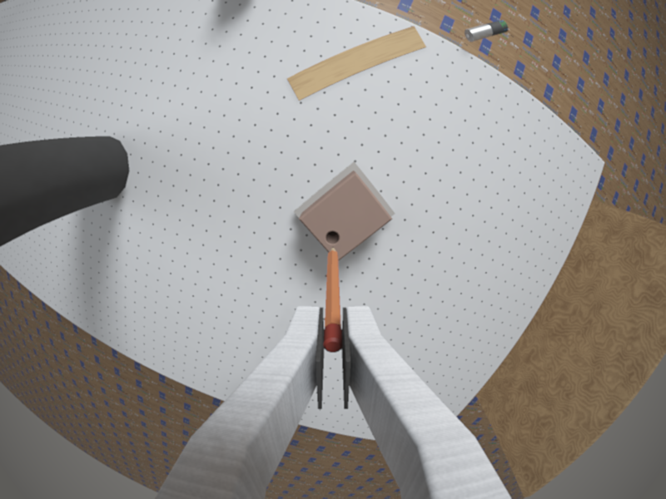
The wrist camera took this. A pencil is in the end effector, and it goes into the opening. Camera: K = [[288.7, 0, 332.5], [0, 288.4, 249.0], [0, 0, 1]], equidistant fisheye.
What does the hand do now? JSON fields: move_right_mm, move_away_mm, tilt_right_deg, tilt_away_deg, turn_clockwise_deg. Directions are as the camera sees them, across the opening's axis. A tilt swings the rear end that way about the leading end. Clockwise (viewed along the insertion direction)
{"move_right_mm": -0.5, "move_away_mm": 0.5, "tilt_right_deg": 0, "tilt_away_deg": 0, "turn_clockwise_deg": 0}
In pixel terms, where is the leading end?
(333, 247)
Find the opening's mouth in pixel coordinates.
(332, 237)
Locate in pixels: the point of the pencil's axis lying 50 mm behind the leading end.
(333, 274)
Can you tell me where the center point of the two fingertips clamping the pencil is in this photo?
(333, 331)
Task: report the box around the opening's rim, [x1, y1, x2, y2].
[325, 231, 339, 244]
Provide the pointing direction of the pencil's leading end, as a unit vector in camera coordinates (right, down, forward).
[0.00, -0.33, 0.95]
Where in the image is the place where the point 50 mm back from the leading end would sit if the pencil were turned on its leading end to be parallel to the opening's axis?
(332, 274)
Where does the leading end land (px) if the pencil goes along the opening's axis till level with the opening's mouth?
(333, 237)
